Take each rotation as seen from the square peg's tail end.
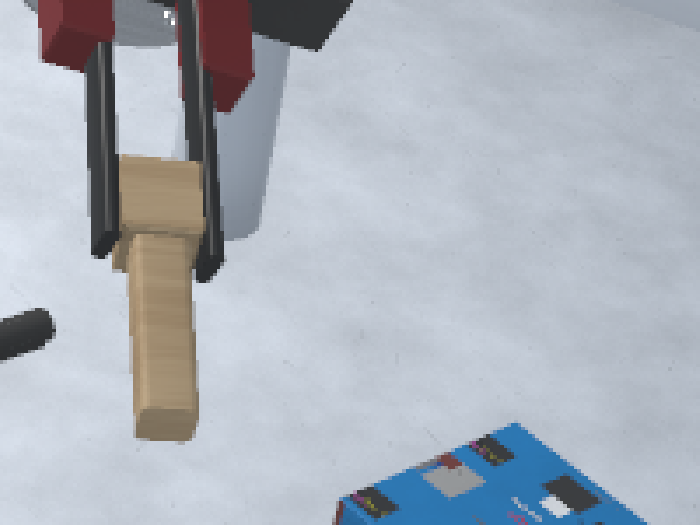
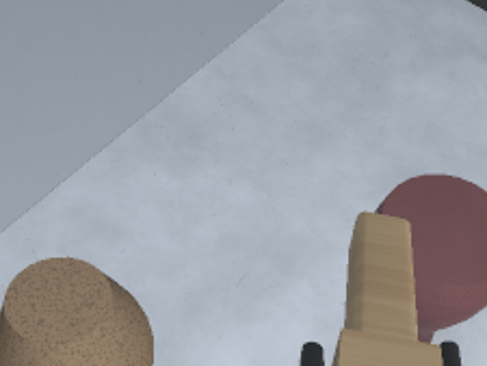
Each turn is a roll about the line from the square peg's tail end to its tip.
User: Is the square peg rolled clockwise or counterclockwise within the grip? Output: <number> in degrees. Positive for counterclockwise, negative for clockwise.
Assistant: -14
